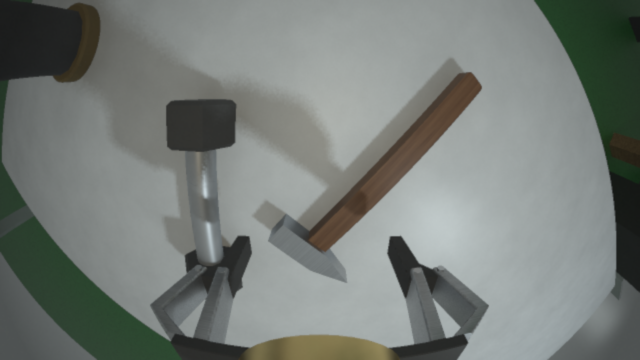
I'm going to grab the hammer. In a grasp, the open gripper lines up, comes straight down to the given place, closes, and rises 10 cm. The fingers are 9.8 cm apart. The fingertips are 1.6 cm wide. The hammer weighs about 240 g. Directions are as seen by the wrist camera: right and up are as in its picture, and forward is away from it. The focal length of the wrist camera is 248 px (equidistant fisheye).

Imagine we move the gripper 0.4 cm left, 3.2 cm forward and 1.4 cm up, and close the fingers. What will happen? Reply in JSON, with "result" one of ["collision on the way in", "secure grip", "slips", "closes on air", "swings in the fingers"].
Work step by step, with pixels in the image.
Open fingertips: [255, 219] and [373, 219]
Their height above the table: 1.0 cm
Way in: clear.
The fingers overlap it by 1.1 cm from their tips.
Width at the pads: 6.6 cm
Once gripped, the pads press on it head-on.
Weight: about 240 g
Center of mass: [318, 238], 1.6 cm horizontally from the middle of where it's gripped
The pads can hold that.
Answer: {"result": "secure grip"}

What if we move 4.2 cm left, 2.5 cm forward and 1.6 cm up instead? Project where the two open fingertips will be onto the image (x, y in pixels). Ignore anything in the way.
[211, 216] and [328, 219]

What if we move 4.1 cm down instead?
[254, 296] and [384, 296]

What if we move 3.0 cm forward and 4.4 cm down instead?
[263, 284] and [376, 285]
